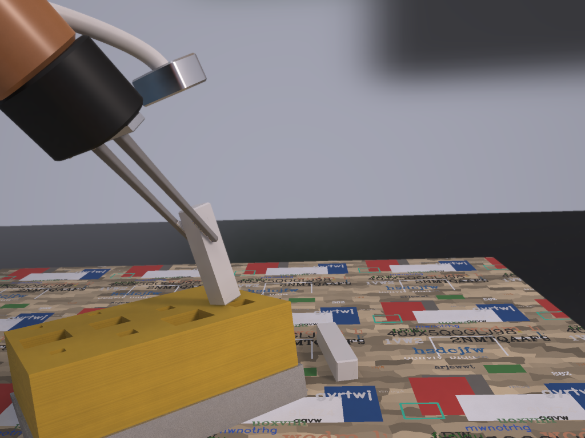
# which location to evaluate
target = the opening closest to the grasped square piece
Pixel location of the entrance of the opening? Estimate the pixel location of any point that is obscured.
(240, 302)

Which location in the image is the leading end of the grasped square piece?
(225, 300)

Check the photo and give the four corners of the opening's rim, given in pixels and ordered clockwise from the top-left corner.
(224, 304), (244, 298), (256, 301), (235, 307)

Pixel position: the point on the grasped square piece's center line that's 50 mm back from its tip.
(207, 245)

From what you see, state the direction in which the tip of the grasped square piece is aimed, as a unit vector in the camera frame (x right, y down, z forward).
[0.29, 0.94, 0.19]

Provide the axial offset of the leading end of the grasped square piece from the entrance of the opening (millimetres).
2 mm

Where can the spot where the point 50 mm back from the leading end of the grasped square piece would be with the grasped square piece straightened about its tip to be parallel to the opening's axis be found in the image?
(218, 242)

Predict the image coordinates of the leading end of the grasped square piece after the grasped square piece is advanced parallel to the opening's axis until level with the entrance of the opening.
(226, 303)

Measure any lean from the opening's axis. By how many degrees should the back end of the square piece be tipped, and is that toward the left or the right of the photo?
11°, toward the right.

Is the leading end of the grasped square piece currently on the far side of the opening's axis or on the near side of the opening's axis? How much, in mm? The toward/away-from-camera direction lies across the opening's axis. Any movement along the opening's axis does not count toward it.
Can't tell exactly from this view: somewhere between 0 mm and 16 mm to the far side. I'd look again from closer, or from another side.

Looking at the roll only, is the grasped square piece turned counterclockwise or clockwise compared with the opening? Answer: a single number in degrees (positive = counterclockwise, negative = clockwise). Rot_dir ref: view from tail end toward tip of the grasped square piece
15
